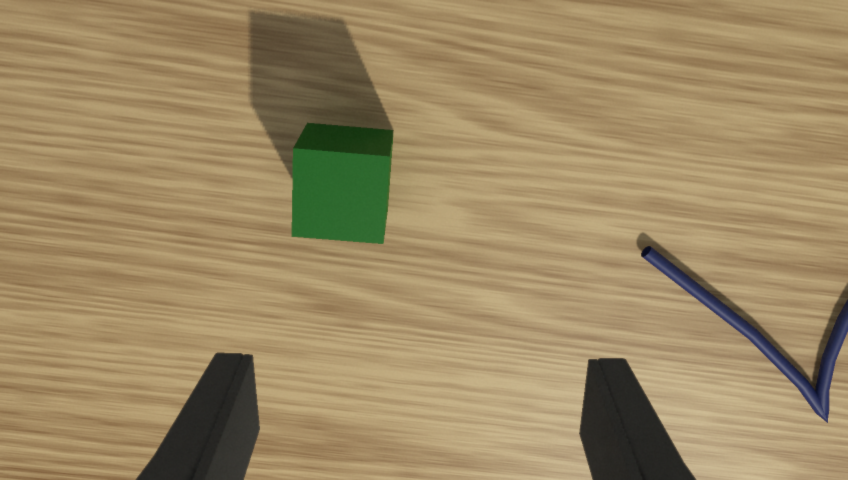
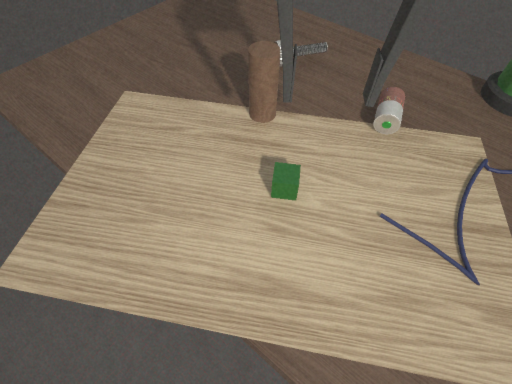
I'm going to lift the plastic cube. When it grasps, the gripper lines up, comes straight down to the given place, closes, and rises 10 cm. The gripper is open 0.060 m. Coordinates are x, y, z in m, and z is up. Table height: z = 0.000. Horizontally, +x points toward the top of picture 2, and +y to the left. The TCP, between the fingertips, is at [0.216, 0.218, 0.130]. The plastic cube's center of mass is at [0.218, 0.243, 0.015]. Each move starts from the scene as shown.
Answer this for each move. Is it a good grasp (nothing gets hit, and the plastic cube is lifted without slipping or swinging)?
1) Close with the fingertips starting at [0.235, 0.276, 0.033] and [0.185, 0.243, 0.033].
No.
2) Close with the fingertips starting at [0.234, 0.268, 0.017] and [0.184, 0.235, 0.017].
No.
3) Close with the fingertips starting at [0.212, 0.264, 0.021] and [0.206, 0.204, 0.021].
Yes.
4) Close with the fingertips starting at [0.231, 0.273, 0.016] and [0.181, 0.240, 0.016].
No.
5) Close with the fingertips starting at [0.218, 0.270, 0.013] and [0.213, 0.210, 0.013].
Yes.
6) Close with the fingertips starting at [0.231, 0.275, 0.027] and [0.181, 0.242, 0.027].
No.
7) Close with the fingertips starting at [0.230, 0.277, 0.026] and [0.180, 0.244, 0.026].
No.
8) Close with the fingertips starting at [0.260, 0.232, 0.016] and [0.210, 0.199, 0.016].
No.
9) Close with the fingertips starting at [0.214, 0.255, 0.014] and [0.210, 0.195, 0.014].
No.
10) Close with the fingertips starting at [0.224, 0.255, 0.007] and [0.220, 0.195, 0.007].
No.
